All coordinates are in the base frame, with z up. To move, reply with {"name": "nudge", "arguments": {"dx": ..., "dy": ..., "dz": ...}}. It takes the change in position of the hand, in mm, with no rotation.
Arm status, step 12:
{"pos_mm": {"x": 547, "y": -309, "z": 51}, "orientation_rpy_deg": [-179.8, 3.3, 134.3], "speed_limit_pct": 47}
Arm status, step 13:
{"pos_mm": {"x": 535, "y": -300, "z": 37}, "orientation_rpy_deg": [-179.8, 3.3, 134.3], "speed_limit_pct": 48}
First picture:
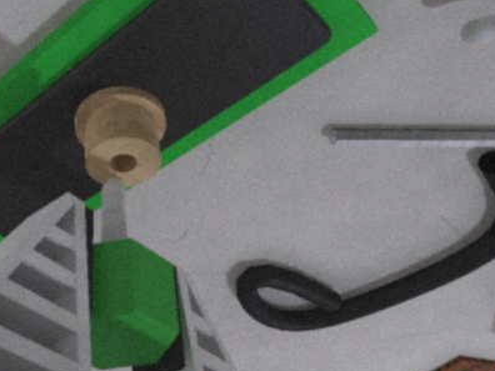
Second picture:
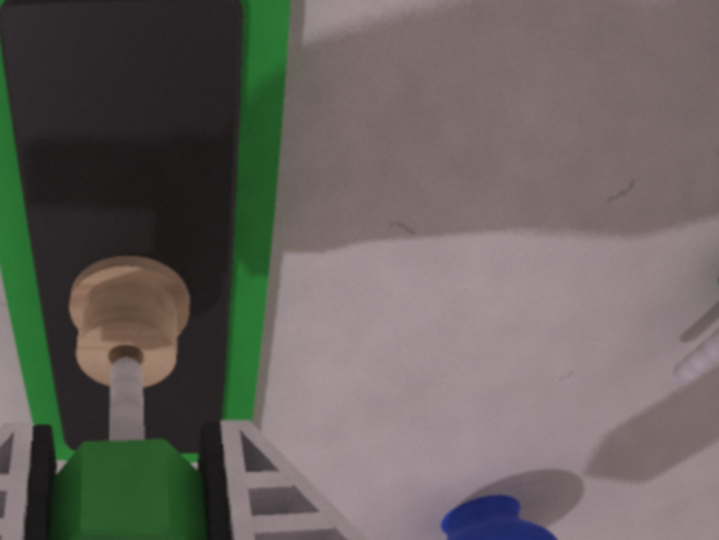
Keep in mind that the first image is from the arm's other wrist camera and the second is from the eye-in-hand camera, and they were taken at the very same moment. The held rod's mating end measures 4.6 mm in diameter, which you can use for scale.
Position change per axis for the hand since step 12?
{"x": -12, "y": 9, "z": -14}

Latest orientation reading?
[-179.8, 3.3, 134.3]

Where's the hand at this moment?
{"x": 535, "y": -300, "z": 37}
